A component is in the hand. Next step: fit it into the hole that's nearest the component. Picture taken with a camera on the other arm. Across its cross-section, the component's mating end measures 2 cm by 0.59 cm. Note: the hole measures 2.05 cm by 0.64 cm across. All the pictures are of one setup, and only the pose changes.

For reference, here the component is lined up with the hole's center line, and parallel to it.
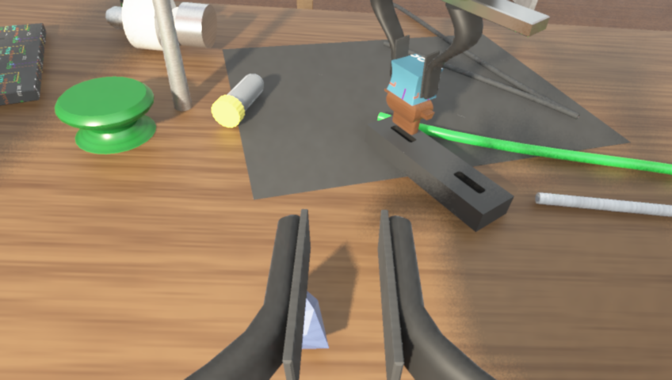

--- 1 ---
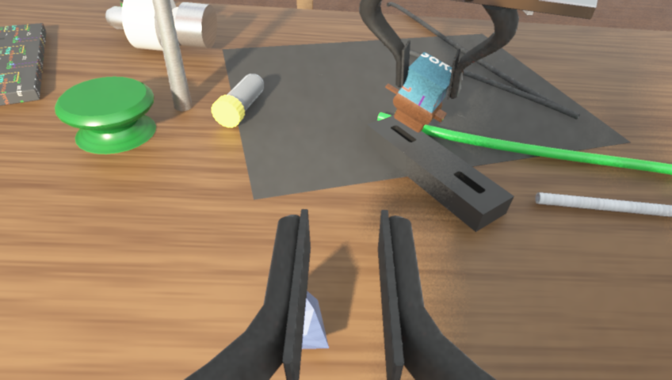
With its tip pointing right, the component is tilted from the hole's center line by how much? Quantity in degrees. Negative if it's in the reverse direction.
-11.2

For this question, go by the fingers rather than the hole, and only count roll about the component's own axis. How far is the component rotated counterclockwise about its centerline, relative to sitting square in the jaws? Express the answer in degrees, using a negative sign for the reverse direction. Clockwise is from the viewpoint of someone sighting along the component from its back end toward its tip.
-7.9
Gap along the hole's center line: 0.010 m

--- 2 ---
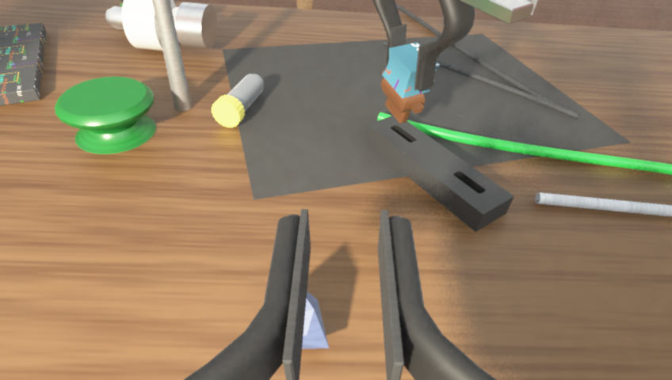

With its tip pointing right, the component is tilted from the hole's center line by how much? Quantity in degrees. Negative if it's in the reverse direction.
-6.3

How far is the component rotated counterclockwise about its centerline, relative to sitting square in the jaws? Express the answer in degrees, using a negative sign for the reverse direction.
-0.1
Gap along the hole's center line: 0.012 m

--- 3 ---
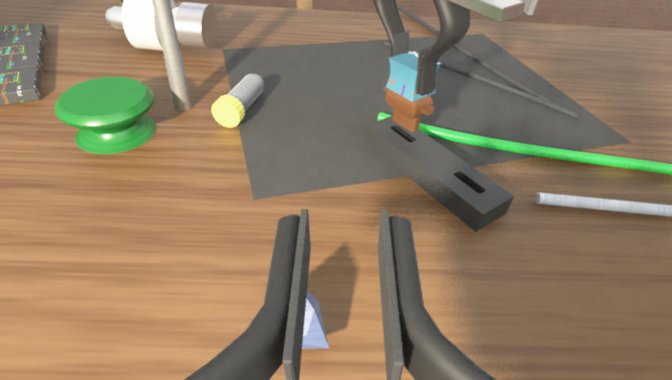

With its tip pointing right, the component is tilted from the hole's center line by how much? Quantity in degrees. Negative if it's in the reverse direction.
+2.3

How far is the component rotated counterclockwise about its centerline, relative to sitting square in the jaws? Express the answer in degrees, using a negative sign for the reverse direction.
+10.9
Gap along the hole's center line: 0.007 m

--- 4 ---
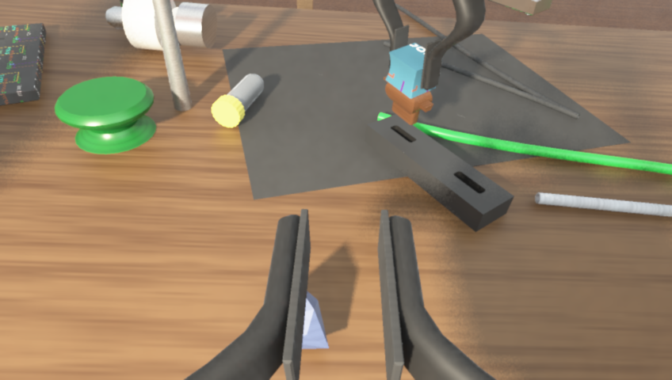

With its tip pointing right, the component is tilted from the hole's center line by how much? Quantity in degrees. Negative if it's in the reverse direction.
+0.1

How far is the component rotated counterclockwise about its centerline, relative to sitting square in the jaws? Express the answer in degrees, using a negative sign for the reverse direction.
-0.3
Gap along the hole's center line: 0.011 m

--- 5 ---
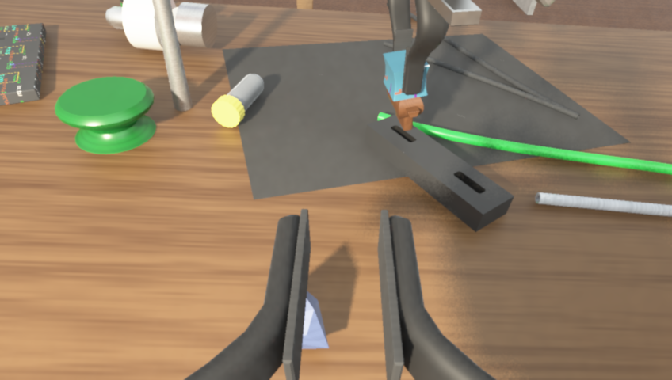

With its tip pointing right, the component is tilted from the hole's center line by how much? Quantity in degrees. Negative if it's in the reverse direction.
+7.7

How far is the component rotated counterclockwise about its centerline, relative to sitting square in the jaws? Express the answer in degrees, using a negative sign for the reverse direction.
+2.6
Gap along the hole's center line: 0.010 m

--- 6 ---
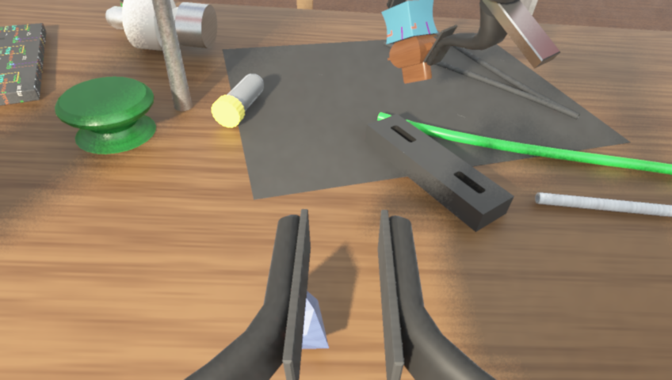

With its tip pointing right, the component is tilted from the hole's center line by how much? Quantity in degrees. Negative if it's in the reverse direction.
+20.0

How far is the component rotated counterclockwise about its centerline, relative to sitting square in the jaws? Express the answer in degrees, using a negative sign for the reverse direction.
-9.0
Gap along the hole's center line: 0.038 m

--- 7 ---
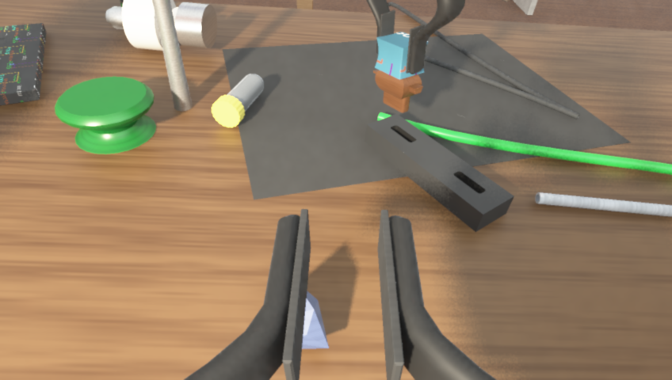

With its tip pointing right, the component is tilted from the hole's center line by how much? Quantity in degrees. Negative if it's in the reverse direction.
+3.9

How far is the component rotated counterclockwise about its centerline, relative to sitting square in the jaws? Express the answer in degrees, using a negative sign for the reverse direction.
0.0
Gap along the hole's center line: 0.015 m
